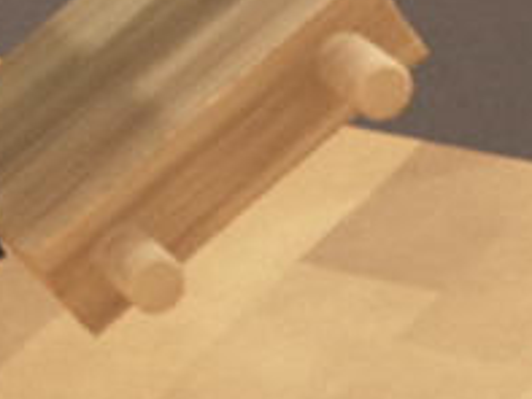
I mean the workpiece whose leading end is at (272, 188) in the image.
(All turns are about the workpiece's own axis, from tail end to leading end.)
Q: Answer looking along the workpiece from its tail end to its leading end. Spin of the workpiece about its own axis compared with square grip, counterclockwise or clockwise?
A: Clockwise
